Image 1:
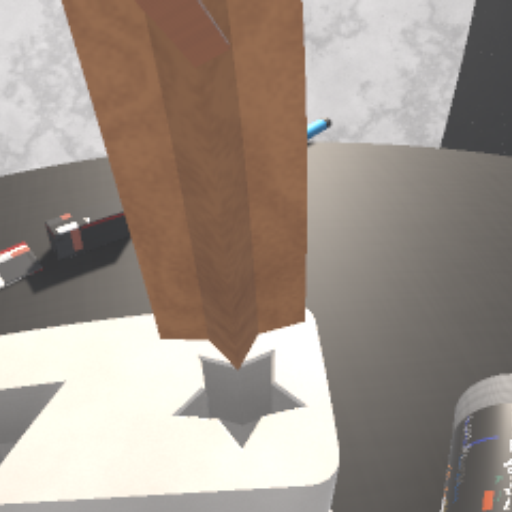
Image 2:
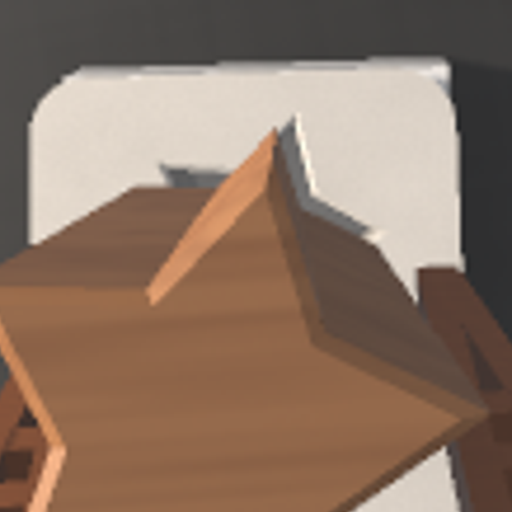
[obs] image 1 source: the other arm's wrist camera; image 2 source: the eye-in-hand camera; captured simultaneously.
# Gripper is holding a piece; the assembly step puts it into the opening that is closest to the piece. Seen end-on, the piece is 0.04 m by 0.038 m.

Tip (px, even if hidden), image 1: [230, 315]
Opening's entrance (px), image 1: [238, 393]
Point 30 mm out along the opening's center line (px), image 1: [232, 329]
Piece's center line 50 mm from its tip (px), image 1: [210, 164]
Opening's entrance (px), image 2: [261, 235]
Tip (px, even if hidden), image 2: [246, 253]
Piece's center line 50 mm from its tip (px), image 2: [238, 291]
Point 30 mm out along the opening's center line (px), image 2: [248, 250]
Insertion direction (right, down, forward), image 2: [0.09, 0.07, 0.99]
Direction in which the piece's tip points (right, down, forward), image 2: [0.03, 0.07, 1.00]
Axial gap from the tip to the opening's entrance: 35 mm
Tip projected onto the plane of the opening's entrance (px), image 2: [261, 235]
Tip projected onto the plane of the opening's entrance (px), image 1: [238, 393]
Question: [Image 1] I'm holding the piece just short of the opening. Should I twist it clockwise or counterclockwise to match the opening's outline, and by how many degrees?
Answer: Clockwise, 3 degrees.
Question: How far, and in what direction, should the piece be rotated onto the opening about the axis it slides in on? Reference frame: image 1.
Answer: 3 degrees clockwise
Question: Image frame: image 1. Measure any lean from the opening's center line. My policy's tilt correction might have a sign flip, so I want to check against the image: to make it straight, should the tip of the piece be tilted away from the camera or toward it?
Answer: The tip should be tilted toward the camera.
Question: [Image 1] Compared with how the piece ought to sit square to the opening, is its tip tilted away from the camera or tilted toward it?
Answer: Away from the camera
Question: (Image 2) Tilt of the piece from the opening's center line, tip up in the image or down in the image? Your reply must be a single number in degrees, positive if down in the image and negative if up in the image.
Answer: 0
